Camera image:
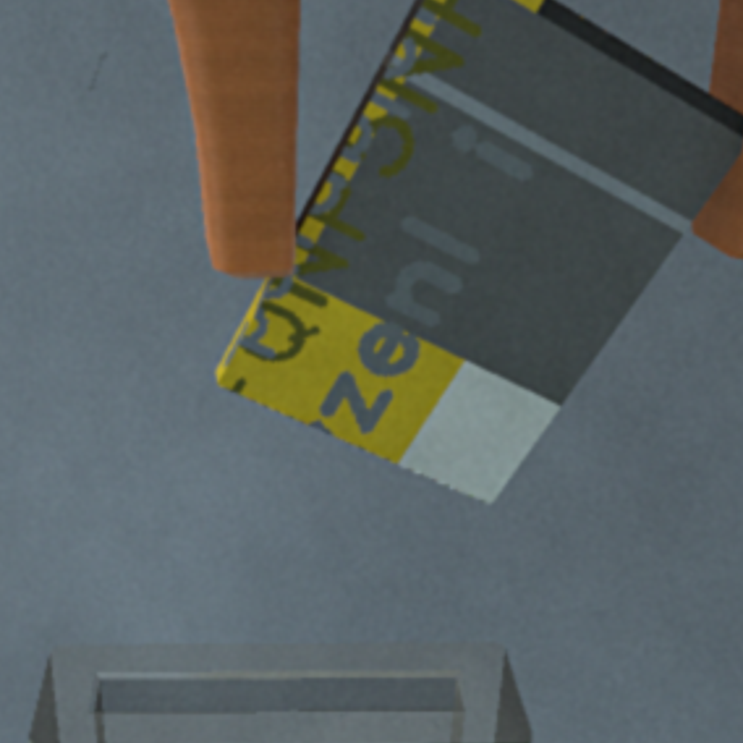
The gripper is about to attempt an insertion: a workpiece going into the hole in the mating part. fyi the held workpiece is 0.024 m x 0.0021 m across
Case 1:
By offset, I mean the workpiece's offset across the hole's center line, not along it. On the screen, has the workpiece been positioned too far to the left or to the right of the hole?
It has been positioned too far to the right.
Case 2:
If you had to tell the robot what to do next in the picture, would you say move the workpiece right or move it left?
I'd say move it left.
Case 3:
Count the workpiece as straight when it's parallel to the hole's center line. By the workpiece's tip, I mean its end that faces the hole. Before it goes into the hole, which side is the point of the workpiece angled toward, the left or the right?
It's angled toward the left.
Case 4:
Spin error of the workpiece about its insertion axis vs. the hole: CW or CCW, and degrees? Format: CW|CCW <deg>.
CCW 5
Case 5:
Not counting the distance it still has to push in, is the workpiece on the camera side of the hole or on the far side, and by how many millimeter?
On the far side, 14.6 mm.
